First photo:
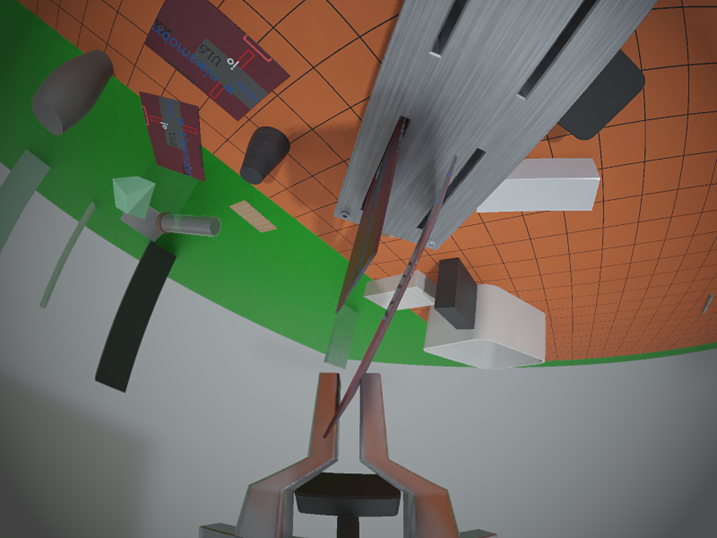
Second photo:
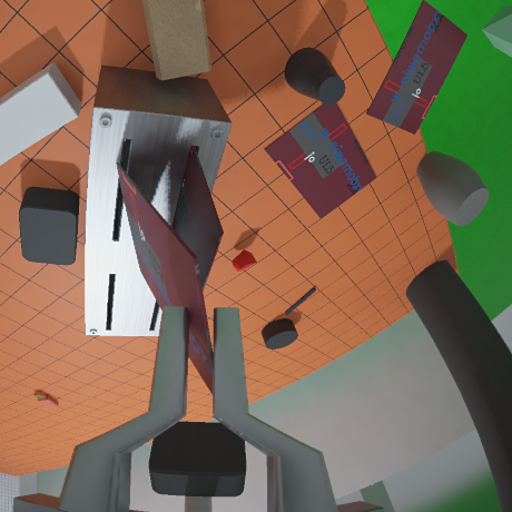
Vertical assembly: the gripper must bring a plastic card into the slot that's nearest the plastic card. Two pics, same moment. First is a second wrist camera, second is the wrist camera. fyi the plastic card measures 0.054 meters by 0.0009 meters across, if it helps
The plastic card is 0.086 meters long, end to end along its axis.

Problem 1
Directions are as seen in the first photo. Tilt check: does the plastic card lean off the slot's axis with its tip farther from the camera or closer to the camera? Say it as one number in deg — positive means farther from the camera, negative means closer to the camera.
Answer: -14
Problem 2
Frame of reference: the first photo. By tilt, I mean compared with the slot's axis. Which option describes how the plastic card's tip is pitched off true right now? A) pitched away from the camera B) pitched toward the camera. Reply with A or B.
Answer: B
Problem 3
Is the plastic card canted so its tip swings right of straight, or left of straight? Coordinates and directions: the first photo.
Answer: Right
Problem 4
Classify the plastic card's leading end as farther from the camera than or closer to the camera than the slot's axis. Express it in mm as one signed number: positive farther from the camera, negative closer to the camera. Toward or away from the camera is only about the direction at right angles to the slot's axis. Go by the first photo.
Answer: -9
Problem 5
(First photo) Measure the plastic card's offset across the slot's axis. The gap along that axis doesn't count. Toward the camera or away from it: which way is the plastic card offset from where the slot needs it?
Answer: Toward
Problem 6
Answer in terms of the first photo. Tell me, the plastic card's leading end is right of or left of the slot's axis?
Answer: Left
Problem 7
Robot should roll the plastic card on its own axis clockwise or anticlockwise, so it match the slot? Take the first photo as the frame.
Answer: clockwise
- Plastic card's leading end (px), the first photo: (444, 194)
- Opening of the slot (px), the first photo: (445, 196)
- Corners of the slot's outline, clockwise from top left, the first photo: (477, 149), (484, 152), (421, 230), (416, 228)
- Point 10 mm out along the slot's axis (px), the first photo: (444, 214)
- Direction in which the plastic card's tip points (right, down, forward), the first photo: [0.43, -0.89, 0.13]
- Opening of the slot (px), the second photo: (120, 195)
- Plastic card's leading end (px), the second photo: (129, 220)
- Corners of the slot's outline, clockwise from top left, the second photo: (124, 139), (131, 140), (118, 240), (112, 240)
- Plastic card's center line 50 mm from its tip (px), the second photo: (164, 277)
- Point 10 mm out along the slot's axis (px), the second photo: (120, 209)
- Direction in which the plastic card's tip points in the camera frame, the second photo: [-0.42, -0.27, 0.87]
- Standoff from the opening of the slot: 8 mm
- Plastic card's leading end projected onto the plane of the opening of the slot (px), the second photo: (128, 209)
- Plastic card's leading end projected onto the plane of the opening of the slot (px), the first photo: (444, 180)
